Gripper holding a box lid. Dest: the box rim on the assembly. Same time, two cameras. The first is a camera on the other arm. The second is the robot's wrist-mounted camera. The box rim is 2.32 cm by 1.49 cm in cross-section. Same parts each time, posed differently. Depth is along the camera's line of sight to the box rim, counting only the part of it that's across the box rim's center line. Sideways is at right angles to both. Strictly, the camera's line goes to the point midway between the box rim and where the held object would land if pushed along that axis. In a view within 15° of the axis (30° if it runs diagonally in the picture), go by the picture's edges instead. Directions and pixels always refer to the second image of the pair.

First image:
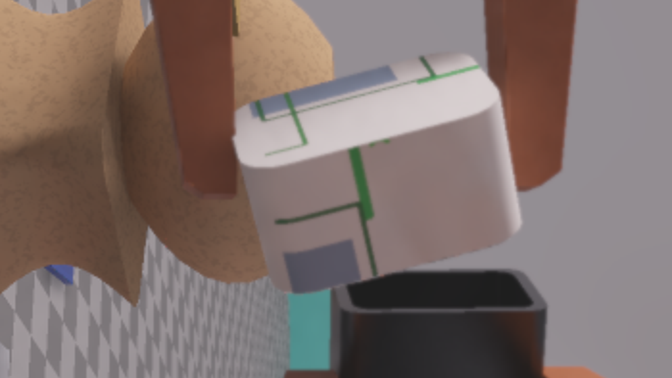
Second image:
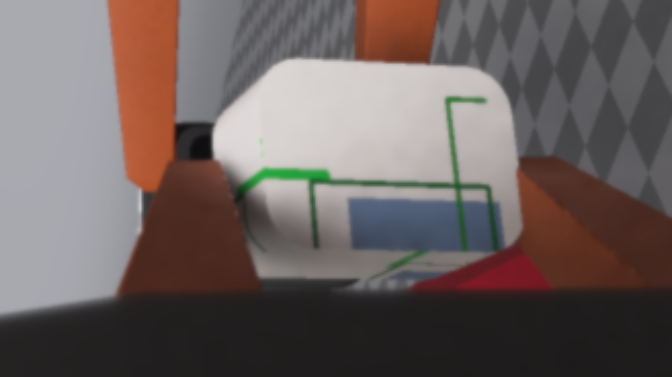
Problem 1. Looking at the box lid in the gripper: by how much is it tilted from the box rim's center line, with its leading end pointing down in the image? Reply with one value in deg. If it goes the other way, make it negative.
9
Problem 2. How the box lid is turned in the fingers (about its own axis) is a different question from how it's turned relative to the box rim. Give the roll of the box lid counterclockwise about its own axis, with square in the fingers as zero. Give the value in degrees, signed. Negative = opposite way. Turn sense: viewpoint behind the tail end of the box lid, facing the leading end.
1
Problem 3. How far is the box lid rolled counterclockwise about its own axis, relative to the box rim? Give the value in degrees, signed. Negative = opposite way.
3
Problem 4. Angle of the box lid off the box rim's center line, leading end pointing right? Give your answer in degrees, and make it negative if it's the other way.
-14
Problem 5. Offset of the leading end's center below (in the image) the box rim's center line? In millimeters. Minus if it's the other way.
0.4
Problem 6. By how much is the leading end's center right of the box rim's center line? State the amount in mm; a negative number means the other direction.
5.9

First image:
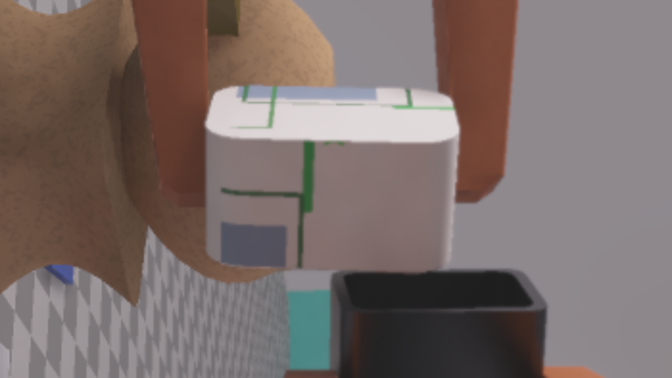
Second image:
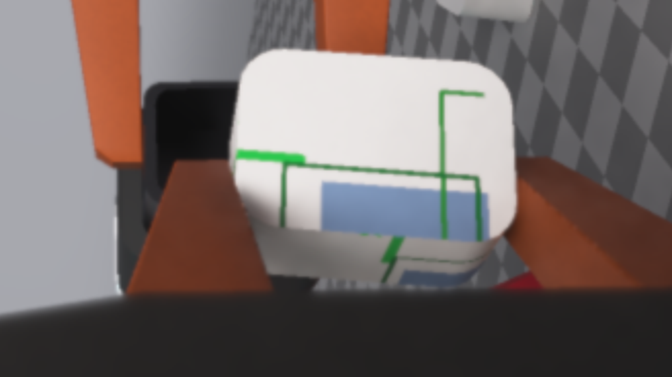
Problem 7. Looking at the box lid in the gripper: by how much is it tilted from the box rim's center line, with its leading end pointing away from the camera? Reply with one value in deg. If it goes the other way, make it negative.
-5
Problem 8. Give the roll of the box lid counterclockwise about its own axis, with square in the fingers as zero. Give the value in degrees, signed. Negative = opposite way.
-5
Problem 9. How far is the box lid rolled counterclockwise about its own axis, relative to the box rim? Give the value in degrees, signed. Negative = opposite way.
-5
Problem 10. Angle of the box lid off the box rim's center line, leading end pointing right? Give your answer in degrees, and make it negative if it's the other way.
3
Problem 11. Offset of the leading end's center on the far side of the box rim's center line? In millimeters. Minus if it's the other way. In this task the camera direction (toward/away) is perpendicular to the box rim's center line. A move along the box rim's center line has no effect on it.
-1.9
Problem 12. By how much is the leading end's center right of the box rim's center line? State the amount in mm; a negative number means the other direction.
14.0
